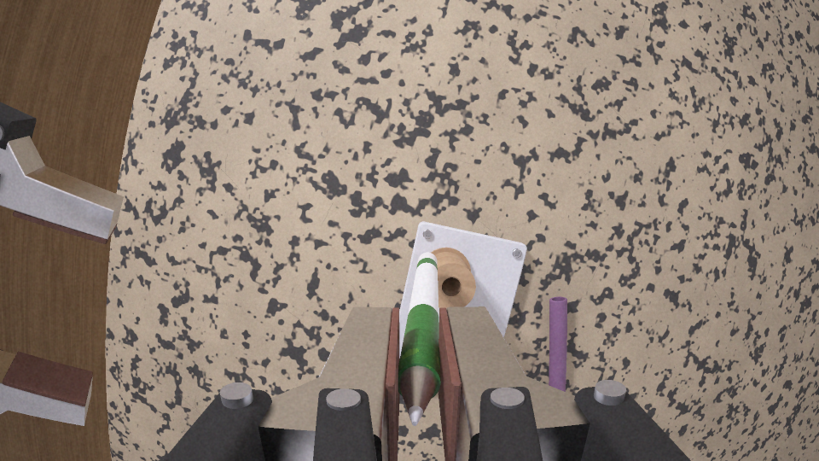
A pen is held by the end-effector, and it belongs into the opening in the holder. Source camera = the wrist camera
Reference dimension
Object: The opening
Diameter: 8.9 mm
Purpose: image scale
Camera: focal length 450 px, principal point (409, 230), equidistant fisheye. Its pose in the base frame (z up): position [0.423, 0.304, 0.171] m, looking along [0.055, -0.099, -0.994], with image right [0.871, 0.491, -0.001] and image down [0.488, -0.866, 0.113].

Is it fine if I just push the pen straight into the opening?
No. Tilt the pen's rear end 3° right, pivoting on its leading end. Move the pen 11.3 mm right and 13.4 mm down in the image. Then slide it straight in.
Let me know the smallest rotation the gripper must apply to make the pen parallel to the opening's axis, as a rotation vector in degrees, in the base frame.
[-2, 2, 0]
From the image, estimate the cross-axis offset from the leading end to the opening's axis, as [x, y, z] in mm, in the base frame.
[16.4, -6.1, 0.0]
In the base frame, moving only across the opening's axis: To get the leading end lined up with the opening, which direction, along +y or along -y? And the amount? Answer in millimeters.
-y, 6.1 mm
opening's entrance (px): (451, 287)
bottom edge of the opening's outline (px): (451, 296)
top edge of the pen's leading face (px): (427, 254)
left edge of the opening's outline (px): (441, 287)
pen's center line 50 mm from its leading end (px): (425, 291)
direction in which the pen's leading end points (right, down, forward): [0.05, -0.13, 0.99]
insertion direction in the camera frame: [0.00, -0.11, 0.99]
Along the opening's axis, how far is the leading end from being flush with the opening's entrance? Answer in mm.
Unclear when looking along the axis: about 4 to 26 mm. A side view would help.
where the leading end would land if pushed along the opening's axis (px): (426, 258)
